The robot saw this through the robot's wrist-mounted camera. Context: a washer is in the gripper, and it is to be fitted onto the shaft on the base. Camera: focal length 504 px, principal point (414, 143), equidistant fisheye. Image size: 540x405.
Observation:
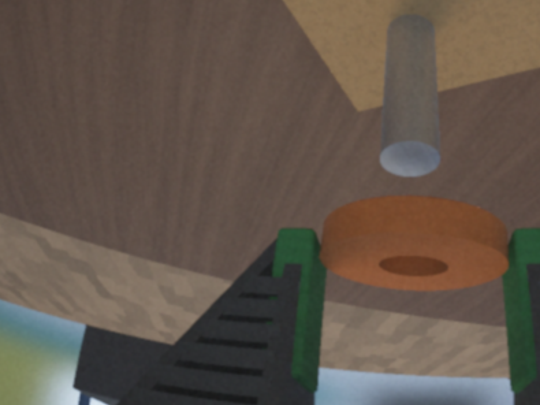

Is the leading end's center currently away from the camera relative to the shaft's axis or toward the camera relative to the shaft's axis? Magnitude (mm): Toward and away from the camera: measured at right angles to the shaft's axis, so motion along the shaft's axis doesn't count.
Away, 2 mm
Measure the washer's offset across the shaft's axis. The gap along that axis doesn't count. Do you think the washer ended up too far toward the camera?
No
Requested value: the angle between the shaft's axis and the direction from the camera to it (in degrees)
54.1°
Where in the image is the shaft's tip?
(410, 159)
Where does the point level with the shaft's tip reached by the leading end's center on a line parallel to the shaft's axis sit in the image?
(415, 164)
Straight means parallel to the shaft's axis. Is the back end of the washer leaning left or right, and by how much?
Left, 2.6°
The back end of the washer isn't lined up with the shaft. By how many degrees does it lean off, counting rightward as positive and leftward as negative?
-2.6°
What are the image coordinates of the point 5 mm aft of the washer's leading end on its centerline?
(413, 263)
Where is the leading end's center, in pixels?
(415, 233)
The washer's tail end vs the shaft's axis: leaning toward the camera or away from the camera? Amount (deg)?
Away, 6.5°
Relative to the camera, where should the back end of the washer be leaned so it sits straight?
Toward the camera
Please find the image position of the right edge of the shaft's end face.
(440, 159)
